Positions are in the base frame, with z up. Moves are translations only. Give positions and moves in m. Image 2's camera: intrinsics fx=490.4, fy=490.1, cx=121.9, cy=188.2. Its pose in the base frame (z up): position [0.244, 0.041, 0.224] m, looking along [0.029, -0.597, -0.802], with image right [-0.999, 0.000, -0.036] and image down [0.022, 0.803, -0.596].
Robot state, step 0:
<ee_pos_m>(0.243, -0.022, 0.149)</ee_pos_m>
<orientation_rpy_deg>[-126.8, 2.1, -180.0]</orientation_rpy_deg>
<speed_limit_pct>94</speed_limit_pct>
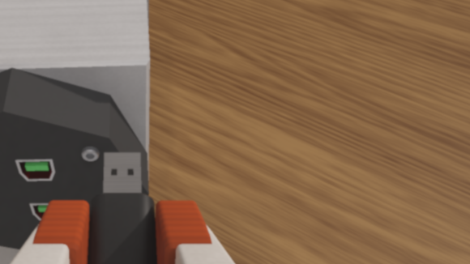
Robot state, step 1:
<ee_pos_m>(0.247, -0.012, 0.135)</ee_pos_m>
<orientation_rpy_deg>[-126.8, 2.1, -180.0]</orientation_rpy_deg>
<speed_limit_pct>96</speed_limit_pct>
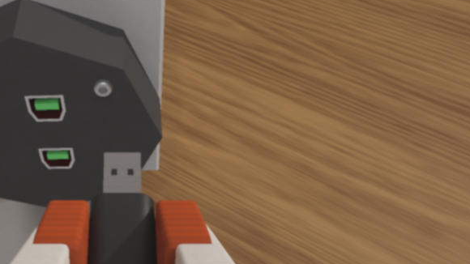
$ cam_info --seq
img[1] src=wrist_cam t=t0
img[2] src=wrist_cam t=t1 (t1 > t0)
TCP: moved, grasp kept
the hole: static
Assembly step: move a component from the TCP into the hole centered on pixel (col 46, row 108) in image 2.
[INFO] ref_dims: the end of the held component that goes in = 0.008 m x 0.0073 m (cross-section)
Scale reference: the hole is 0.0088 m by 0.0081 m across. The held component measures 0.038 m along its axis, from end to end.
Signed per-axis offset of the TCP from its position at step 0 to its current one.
(0.004, 0.010, -0.014)

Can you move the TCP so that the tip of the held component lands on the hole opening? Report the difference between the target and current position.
(0.021, -0.027, -0.008)

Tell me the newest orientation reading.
[-126.8, 2.1, -180.0]

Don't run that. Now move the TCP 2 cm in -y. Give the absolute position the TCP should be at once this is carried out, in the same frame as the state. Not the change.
(0.247, -0.032, 0.135)
